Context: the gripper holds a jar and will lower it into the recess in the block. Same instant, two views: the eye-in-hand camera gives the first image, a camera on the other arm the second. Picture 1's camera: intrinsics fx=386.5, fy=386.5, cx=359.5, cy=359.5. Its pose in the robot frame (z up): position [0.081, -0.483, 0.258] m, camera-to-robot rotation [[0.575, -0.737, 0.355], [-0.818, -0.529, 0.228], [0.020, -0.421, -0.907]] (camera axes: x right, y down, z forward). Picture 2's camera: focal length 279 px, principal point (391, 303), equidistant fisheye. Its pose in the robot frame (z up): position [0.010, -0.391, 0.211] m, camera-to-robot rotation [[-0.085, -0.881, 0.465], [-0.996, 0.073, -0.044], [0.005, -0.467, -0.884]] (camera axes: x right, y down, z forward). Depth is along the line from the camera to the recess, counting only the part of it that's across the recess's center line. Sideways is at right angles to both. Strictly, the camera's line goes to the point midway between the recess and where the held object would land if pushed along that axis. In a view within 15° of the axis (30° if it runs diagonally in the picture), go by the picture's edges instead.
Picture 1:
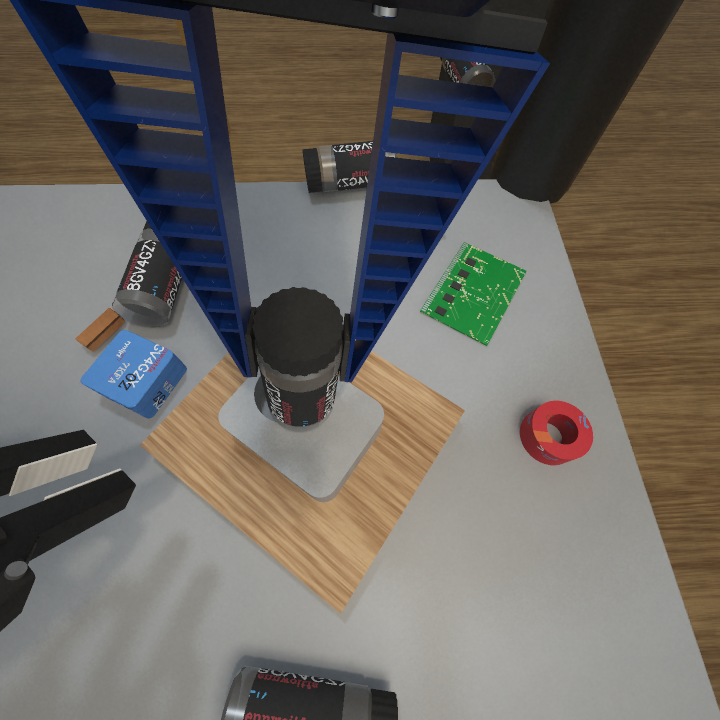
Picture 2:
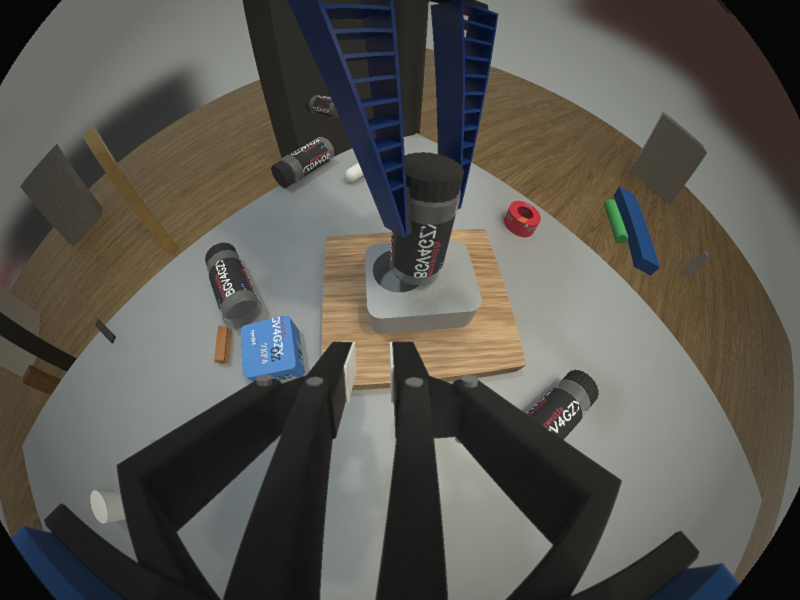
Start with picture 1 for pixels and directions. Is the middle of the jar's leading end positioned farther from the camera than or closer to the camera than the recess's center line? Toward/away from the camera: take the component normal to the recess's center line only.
Closer

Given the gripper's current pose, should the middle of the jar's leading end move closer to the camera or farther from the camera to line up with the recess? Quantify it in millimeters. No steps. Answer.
10.4 mm farther

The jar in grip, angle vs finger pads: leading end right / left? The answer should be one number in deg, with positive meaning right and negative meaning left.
0.0

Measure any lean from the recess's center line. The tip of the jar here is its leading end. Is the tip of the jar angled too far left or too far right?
Too far left

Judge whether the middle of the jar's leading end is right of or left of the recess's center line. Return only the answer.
Right

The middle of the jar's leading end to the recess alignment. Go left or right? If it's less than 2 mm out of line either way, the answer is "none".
Left
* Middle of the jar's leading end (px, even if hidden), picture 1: (301, 401)
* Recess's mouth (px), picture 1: (287, 391)
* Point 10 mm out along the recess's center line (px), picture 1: (284, 384)
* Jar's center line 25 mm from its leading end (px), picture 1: (300, 382)
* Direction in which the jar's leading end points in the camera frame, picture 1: [-0.12, 0.48, 0.87]
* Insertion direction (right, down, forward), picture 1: [-0.02, 0.42, 0.91]
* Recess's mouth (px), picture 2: (399, 269)
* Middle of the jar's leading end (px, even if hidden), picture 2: (415, 266)
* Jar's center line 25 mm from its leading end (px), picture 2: (419, 240)
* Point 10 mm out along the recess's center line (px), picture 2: (399, 261)
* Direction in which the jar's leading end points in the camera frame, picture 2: [-0.04, 0.57, 0.82]
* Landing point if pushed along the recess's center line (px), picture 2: (415, 269)
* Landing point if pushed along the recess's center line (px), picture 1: (302, 403)

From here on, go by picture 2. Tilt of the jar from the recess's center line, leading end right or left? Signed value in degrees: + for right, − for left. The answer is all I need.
-1.1
